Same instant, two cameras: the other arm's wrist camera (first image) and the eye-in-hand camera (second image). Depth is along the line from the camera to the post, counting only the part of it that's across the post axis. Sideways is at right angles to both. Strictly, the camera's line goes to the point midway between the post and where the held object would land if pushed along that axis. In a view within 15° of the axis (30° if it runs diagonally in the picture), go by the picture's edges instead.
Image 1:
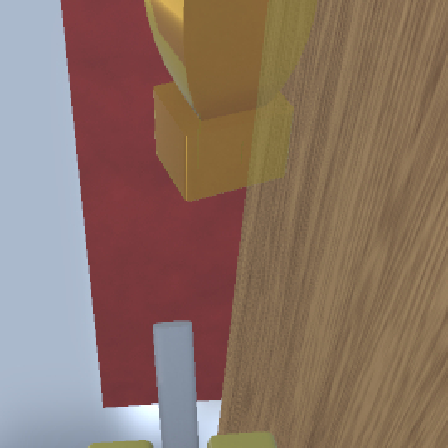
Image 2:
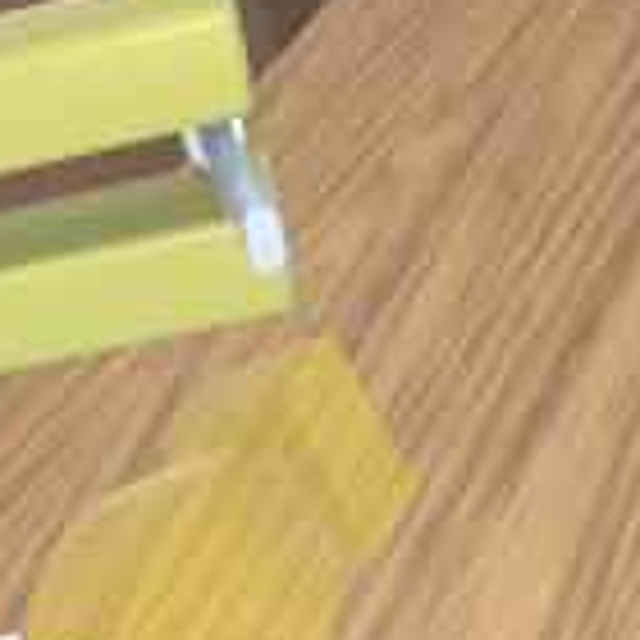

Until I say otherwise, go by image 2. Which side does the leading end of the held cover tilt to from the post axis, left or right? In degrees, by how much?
right, 32.6°
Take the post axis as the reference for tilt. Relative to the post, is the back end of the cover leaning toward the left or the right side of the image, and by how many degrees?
Toward the left side, 32.6 degrees
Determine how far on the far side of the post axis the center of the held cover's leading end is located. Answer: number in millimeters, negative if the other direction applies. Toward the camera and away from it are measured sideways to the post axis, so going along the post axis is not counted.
9
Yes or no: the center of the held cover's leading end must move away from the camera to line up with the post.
no
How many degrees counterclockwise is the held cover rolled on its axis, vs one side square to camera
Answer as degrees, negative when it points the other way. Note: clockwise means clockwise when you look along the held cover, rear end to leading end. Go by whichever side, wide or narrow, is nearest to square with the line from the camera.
-28.4
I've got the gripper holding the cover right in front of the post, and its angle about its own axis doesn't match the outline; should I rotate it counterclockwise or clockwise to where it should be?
Rotate it 18.5° clockwise.
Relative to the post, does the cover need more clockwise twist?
Yes.
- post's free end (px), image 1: (172, 324)
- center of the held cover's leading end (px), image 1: (219, 164)
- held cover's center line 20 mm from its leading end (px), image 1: (225, 40)
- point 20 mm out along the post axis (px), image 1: (164, 205)
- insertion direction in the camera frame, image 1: [0.06, 0.93, 0.37]
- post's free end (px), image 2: (264, 240)
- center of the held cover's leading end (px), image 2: (315, 431)
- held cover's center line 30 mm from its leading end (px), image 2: (171, 623)
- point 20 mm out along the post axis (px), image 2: (297, 312)
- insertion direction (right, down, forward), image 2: [-0.06, -0.48, 0.88]
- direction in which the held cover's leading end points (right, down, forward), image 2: [0.47, -0.56, 0.69]
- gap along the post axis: 26 mm
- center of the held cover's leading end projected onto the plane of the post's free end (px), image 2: (271, 327)
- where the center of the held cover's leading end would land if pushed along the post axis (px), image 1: (225, 322)
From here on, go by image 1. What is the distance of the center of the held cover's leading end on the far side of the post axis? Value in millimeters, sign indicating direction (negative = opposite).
-1
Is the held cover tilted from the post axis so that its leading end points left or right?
left
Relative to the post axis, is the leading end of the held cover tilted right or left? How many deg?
left, 2.8°
